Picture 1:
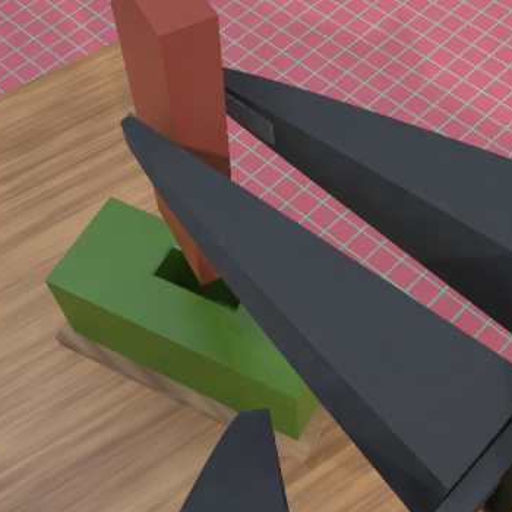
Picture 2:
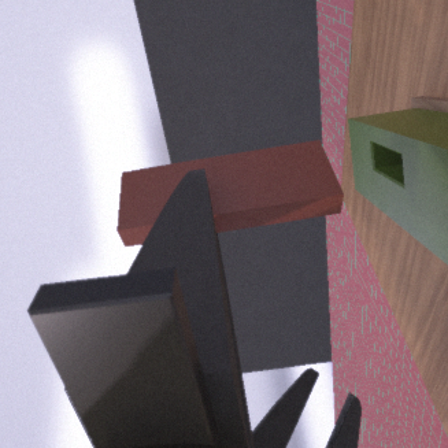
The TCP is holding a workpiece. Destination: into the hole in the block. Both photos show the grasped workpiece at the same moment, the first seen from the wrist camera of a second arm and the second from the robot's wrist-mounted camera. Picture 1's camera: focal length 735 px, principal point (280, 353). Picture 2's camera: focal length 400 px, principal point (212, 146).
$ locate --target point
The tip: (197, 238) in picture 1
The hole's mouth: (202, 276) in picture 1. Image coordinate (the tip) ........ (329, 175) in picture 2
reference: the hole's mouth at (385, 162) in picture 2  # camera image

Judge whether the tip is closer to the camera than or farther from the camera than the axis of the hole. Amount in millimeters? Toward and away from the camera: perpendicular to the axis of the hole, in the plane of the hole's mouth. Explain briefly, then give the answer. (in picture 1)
Picture 1: tip at (197, 238), hole at (202, 276)
Picture 2: tip at (329, 175), hole at (385, 162)
Let g be the gap along the axis, d the offset away from picture 1's camera, and s the offset to the right in picture 1
s ≈ 1.2 mm
In picture 1 it looks 13.4 mm out along the axis: 0.55 g + 0.83 d = 13.4
In picture 2 it looks 25.8 mm out along the axis: 0.94 g + 0.15 d - 0.31 s = 25.8
Solving: g = 28.3 mm, d = -2.6 mm
Answer: closer, 2.6 mm
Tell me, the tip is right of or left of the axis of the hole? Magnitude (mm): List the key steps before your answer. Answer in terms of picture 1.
Tip at (197, 238), hole at (202, 276)
Gap along the axis ≈ 28.4 mm
Pushed straight in, it lands at (206, 282)
Its miss has a component of 3.2 px right
Scale that way ≈ 2.61 px/mm
Offset = 3.2 / 2.61 = 1.2 mm
Answer: right, 1.2 mm
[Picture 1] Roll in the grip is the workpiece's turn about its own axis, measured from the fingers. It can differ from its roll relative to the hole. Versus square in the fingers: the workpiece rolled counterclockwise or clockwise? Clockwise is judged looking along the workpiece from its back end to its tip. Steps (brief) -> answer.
Across its tip, its midline runs from (179, 246) to (215, 230)
Square in the fingers, that would run from (183, 250) to (212, 226)
So it's rolled about 19° clockwise
Answer: clockwise
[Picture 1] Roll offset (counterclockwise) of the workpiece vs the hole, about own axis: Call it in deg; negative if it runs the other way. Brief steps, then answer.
Across its tip, its midline runs from (179, 246) to (215, 230)
Matched to the hole, that would run from (187, 253) to (207, 223)
So it's rolled about 34° clockwise
Answer: -34
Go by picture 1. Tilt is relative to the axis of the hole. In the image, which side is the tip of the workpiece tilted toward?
Left
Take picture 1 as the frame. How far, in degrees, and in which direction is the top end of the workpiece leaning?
2° to the right
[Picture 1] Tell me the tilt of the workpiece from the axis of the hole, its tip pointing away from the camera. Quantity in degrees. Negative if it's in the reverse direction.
1
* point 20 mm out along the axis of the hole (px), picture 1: (195, 246)
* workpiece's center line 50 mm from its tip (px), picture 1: (181, 138)
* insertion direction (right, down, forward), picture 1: [0.02, 0.45, 0.89]
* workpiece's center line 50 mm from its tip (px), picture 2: (228, 191)
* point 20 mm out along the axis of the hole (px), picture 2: (345, 168)
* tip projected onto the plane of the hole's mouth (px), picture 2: (388, 166)
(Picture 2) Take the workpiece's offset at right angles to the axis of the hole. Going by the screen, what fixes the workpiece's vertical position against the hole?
Bring it higher
